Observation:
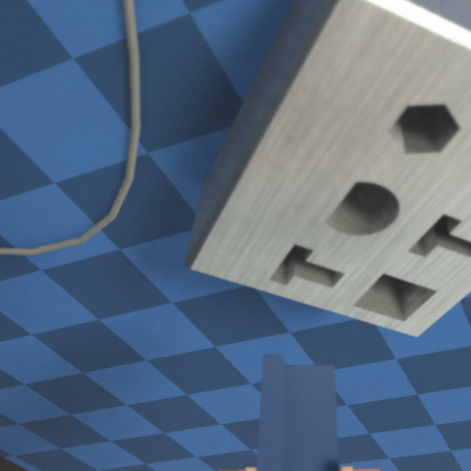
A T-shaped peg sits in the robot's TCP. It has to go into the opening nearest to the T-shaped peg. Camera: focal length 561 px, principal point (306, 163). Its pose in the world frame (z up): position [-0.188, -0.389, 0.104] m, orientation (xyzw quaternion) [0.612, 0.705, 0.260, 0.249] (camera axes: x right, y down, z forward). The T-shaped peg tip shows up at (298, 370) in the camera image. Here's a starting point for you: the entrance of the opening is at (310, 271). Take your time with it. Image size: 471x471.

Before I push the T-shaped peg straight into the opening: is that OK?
Not yet. Swing the T-shaped peg's rear end 3° left, pivoting on its tip. Roll it 25° clockwise, as seen from its rear end. Move the T-shaped peg 1.6 mm right and 3.9 mm toward the camera. Then guide it straight in.
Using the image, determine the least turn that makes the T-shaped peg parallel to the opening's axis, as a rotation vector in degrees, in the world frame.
[3, -1, 0]
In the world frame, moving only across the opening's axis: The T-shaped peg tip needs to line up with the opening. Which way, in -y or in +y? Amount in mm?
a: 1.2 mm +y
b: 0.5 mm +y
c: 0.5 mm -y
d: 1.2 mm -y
a
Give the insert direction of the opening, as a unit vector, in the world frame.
[0.00, 0.00, -1.00]
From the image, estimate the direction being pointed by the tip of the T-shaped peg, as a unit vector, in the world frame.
[-0.01, -0.05, -1.00]
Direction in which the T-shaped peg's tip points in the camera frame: [-0.01, -0.68, 0.73]
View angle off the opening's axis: 53°
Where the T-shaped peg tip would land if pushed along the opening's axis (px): (302, 282)
